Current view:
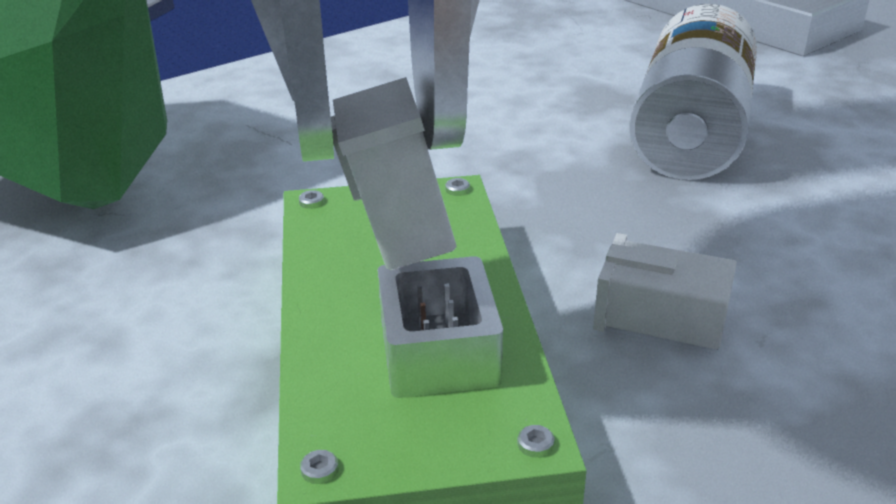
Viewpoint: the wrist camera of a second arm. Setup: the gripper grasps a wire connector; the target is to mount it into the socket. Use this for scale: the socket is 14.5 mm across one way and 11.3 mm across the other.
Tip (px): [416, 237]
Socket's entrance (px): [437, 297]
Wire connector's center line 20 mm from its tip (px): [378, 122]
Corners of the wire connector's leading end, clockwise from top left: [378, 225], [443, 205], [458, 250], [387, 272]
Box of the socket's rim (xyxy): [394, 266, 483, 332]
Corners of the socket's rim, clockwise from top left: [394, 273], [467, 266], [483, 324], [404, 332]
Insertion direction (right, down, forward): [0.02, 0.83, 0.56]
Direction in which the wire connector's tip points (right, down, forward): [0.25, 0.81, 0.54]
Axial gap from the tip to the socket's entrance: 0.44 cm
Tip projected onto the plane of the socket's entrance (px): [417, 261]
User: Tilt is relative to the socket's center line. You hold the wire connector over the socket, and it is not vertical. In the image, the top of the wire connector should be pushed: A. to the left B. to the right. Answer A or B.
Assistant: B
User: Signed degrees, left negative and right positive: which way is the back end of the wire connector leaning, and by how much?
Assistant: -13°
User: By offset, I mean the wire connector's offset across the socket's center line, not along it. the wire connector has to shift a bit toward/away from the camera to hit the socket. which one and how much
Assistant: toward, 9.6 mm
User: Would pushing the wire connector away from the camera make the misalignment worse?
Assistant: Yes
